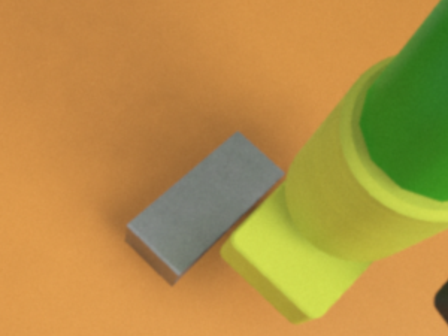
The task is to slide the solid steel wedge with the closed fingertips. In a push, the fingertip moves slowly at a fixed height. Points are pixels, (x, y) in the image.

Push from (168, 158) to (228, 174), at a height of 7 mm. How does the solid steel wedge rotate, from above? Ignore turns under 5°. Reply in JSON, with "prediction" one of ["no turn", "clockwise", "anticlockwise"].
{"prediction": "clockwise"}

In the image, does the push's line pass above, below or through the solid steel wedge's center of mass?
Above it
